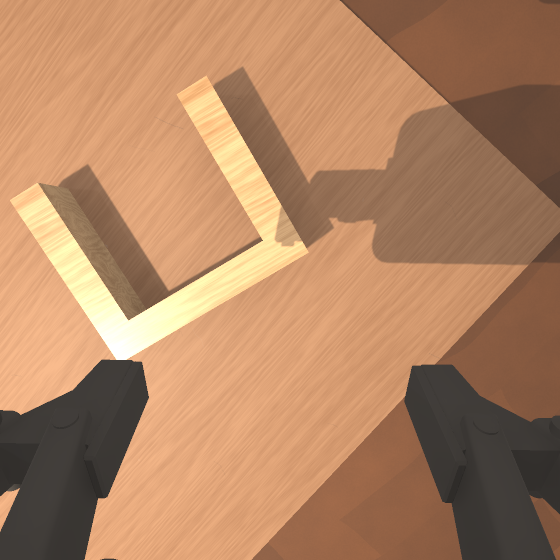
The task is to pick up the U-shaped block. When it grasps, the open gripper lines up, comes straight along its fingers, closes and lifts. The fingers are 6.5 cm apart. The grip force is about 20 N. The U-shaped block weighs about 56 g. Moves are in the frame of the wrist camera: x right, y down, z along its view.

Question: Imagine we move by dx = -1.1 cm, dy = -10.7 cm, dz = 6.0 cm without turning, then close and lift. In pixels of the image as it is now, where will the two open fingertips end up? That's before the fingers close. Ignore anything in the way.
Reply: (170, 77) and (330, 80)

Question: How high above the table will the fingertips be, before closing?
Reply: 3.5 cm

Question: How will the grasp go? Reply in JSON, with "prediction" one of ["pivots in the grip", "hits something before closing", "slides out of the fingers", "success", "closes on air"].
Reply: {"prediction": "closes on air"}
